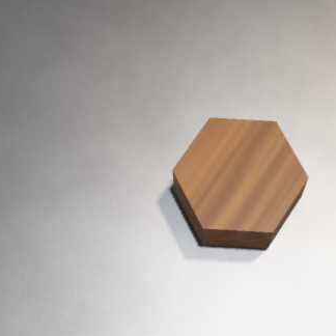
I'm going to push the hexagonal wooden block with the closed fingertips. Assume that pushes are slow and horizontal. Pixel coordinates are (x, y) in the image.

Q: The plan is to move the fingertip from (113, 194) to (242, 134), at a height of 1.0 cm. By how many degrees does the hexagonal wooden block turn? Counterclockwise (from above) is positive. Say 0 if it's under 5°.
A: -51
